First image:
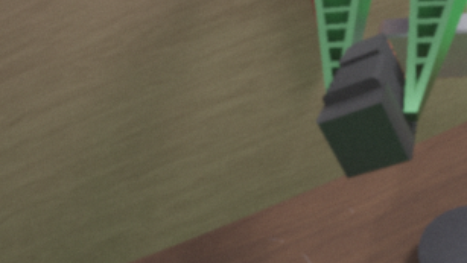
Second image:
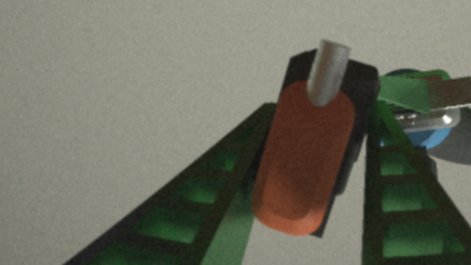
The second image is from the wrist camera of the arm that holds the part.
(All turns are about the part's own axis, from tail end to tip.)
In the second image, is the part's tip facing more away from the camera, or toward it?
away

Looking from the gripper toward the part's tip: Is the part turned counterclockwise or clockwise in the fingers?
clockwise

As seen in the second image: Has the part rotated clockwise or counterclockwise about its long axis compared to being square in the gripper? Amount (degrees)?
19° clockwise

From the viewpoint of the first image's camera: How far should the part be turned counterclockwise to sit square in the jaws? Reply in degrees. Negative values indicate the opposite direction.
-19
